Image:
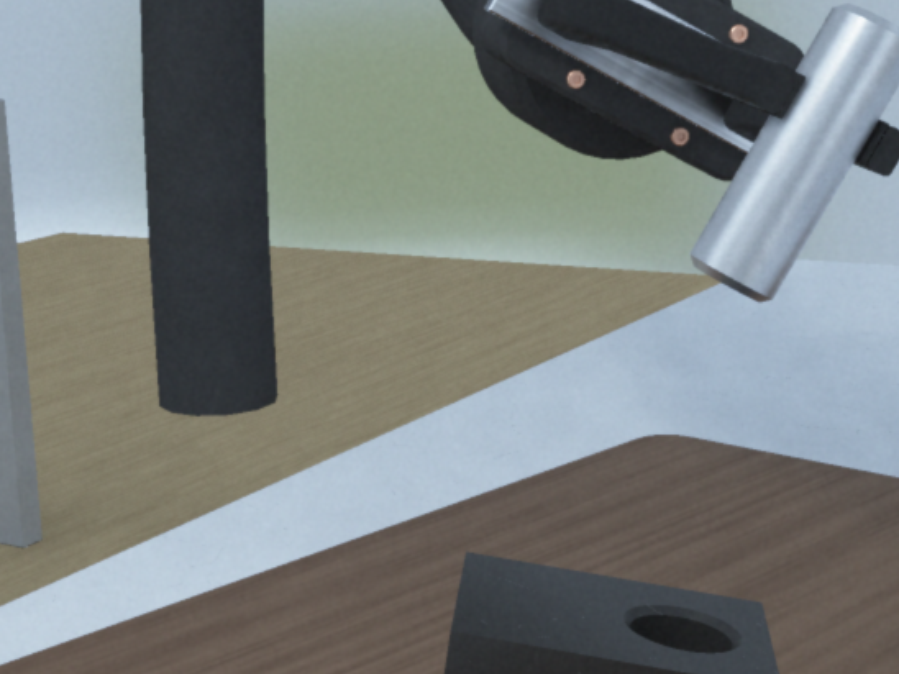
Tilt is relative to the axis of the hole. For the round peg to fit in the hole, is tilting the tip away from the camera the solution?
Yes

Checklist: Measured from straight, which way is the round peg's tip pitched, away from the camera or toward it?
The tip is pitched 8° toward the camera.

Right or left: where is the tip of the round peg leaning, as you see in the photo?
left

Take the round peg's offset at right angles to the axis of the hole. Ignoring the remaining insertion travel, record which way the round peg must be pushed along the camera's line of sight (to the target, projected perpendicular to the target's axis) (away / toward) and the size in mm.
Toward, 6.7 mm

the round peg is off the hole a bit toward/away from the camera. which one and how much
away, 6.7 mm

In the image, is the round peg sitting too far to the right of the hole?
No

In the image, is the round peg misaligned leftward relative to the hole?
Yes

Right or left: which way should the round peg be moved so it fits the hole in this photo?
right
